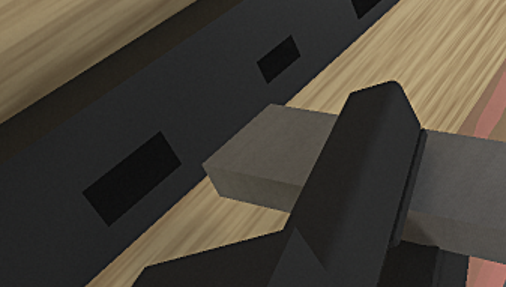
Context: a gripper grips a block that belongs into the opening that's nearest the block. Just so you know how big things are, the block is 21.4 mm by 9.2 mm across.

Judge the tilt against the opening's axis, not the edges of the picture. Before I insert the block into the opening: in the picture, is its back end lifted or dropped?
Dropped
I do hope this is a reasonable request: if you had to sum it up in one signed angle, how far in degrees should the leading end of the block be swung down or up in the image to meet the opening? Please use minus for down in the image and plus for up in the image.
-2.6°
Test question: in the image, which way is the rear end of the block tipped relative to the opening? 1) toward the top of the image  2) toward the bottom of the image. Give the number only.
2
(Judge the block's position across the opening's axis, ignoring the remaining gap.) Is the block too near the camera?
Yes
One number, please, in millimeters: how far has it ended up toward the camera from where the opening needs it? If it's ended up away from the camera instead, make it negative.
+8.9 mm
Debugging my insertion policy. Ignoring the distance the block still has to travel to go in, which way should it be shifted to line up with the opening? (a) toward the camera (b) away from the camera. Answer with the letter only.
b
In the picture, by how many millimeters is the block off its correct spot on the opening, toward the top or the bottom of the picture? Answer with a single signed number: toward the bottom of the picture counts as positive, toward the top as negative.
-10.8 mm
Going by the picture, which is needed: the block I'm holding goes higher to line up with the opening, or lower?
lower
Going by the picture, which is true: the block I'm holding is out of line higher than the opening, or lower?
higher
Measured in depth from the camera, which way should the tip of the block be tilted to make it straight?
Away from the camera
